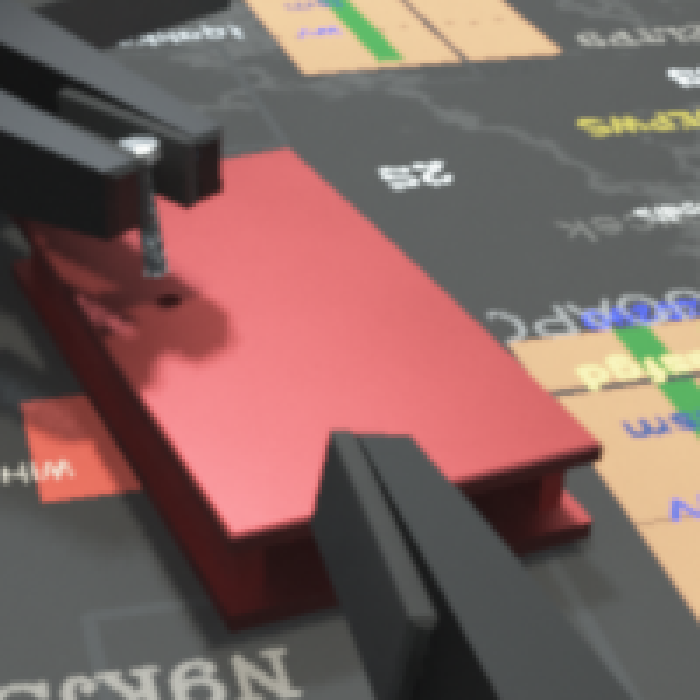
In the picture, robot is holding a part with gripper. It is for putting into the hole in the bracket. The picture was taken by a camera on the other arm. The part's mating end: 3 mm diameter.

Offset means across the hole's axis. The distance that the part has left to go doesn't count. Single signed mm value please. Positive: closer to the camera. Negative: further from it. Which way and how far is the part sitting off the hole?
-1.7
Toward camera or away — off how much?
1.7 mm away from the camera.
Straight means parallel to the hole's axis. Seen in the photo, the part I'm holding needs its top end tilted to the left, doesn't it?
No
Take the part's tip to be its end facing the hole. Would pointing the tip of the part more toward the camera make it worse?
Yes
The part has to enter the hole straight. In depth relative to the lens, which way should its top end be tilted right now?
Toward the lens
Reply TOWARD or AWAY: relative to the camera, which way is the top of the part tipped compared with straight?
AWAY
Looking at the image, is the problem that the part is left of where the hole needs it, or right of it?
It's left of it.
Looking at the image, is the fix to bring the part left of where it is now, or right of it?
The fix is to bring it right.
